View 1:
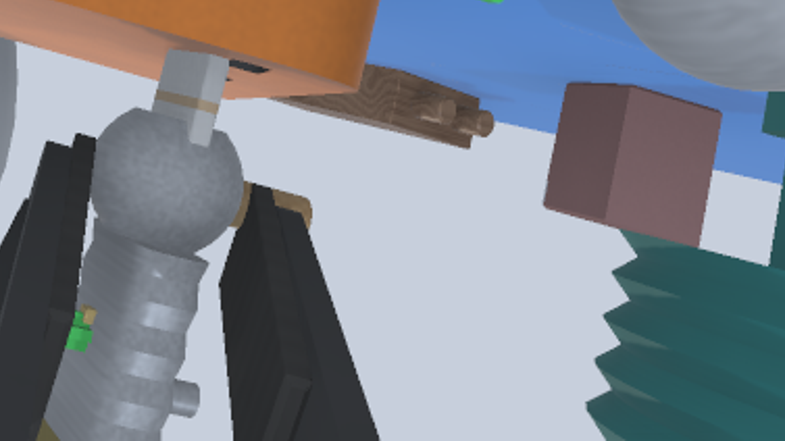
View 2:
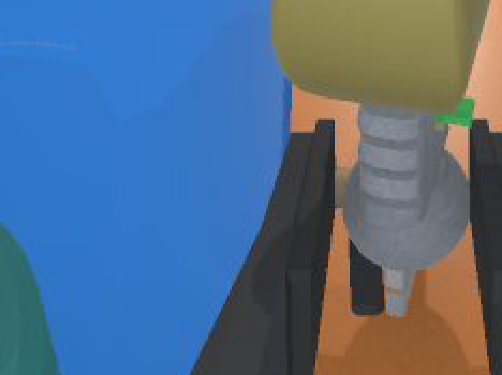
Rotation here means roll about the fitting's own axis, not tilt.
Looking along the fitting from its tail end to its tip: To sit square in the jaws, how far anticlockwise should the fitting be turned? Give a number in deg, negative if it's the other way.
13
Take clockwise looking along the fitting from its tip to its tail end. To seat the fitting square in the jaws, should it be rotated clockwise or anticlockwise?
clockwise
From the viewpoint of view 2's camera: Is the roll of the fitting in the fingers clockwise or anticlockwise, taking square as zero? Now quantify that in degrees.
clockwise, 13°
